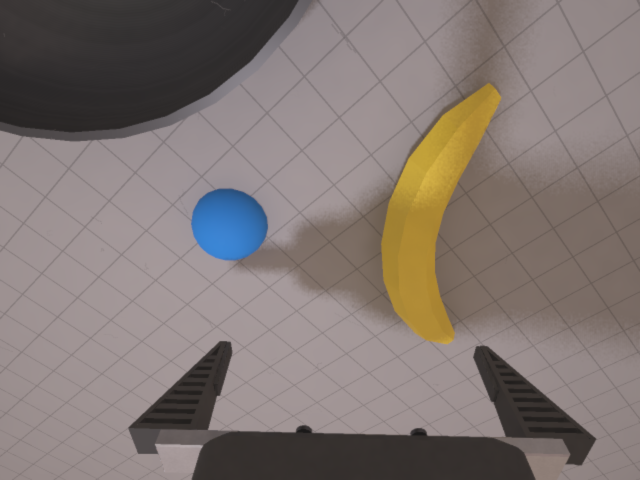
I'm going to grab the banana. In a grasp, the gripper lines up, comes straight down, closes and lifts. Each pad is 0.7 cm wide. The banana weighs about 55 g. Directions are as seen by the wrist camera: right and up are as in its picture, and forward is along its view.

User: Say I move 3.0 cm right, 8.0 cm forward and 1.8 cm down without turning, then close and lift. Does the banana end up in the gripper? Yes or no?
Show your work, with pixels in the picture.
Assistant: Open fingertips: (307, 341) and (471, 344)
Their height above the table: 0.5 cm
Way in: clear.
The fingers overlap it by 0.4 cm from their tips.
They only catch its edge, so the first finger pushes it aside.
Answer: No
